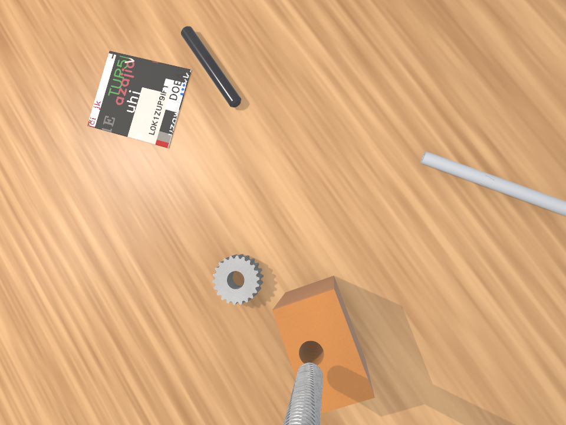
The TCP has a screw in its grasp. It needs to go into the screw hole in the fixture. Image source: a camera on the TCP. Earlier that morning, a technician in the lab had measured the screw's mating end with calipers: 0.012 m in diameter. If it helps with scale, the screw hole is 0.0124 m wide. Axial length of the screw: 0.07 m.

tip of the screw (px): [310, 375]
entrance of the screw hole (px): [311, 353]
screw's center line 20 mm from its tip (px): [306, 396]
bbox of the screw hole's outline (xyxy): [298, 340, 324, 366]
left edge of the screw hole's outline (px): [299, 350]
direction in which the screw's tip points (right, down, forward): [0.15, 0.09, 0.98]
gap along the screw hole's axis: 14 mm
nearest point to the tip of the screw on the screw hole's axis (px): [309, 365]
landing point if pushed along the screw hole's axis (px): [312, 362]
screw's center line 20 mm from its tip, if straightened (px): [306, 399]
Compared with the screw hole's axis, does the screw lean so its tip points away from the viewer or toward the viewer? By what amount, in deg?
2.6 degrees away
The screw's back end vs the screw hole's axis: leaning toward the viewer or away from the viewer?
toward
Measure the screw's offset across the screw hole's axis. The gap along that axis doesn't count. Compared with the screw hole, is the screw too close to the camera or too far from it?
Too far
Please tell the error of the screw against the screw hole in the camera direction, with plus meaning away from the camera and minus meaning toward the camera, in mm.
+4 mm
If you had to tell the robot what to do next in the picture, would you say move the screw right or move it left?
I'd say move it left.
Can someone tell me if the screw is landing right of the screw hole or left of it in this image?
It's landing right of it.
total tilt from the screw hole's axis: 2.6 degrees
